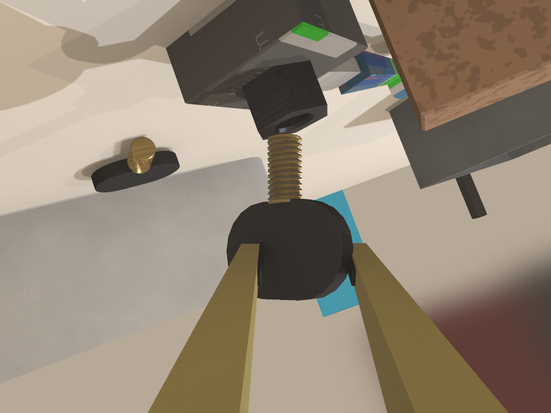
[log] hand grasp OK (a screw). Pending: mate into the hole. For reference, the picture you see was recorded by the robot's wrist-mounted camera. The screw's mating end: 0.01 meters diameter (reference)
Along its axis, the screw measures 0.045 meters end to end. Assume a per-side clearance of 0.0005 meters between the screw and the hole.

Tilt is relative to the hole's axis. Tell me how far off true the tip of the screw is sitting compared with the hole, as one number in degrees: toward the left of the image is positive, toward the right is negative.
-19°
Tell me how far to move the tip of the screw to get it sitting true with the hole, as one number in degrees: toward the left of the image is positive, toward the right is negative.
19°
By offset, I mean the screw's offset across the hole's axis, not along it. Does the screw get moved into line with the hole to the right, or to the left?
right
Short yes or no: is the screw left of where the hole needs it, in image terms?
Yes
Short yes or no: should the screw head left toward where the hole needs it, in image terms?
No
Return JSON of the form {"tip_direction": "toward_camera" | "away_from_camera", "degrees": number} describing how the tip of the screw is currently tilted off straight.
{"tip_direction": "away_from_camera", "degrees": 3}
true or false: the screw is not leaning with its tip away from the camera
false
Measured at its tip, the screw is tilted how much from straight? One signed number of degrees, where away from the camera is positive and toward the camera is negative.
+3°
